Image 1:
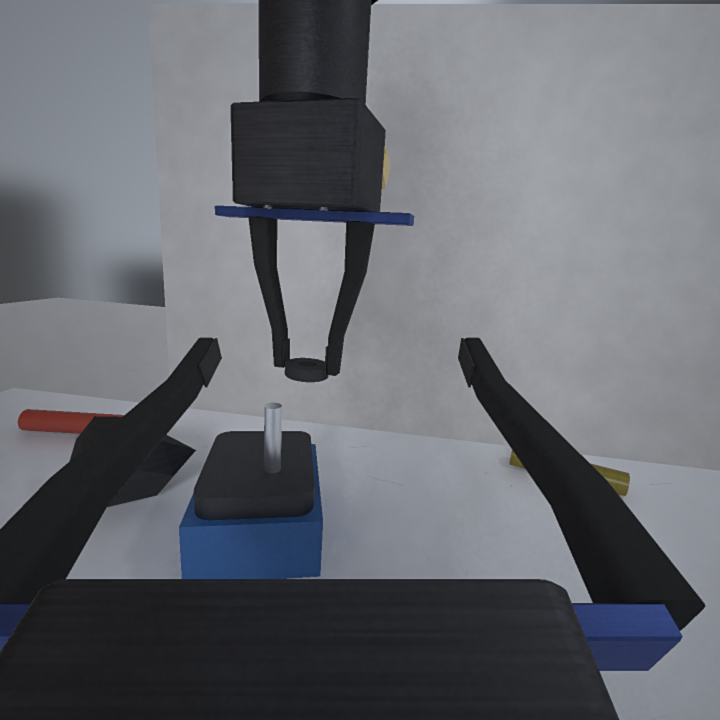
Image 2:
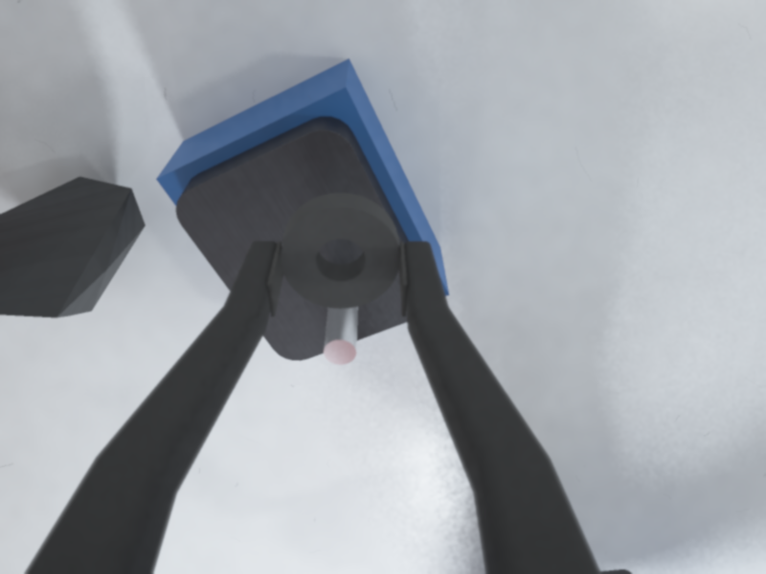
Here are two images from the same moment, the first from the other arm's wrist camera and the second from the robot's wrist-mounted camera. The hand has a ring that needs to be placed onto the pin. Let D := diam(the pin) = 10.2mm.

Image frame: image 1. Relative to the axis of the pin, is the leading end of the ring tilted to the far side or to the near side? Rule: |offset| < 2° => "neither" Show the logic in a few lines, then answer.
If it were straight, the ring would be seen about 73° from end-on
It's seen about 72° from end-on
Its rear end leans 73 - 72 = 1° to the near side, so its leading end points to the far side
Answer: neither
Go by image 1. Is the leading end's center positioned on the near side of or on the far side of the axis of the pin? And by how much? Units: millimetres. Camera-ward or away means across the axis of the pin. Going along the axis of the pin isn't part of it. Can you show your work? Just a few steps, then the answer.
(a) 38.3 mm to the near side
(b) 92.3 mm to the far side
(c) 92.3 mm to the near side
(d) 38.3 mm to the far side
Image 1: leading end at [306, 375], pin at [273, 405]
Image 2: leading end at [341, 244], pin at [340, 352]
Let g be the gap along the axis, d the offset away from image 1's camera, and s the offset to the right in image 1
s ≈ 20.4 mm
In image 1 it looks 20.4 mm out along the axis: 0.93 g + 0.37 d - 0.02 s = 20.4
In image 2 it looks -28.0 mm out along the axis: 0.65 g - 0.65 d - 0.38 s = -28.0
Solving: g = 7.1 mm, d = 38.3 mm
Answer: d
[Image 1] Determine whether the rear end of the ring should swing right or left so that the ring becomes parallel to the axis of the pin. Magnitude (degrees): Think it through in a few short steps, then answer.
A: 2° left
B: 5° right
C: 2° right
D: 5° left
Leading end at [306, 375]
10 mm back along its center line: [307, 361]
If it were straight, that would be at [307, 361]
The difference has a component of 0.5 px right
At about 1.49 px/mm, that's 0.5 / 1.49 = 0.3 mm
Its rear end leans asin(0.3 / 10) = 2° that way, so its leading end points left
Answer: A
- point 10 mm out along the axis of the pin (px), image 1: [273, 389]
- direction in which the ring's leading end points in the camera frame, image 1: [-0.10, 0.96, 0.27]
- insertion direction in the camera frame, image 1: [-0.07, 0.96, 0.26]
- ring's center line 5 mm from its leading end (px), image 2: [340, 254]
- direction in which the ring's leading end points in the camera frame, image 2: [-0.04, -0.55, 0.83]
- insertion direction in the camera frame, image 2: [0.00, -0.55, 0.83]
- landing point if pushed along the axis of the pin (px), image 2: [342, 230]
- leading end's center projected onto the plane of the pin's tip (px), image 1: [306, 385]
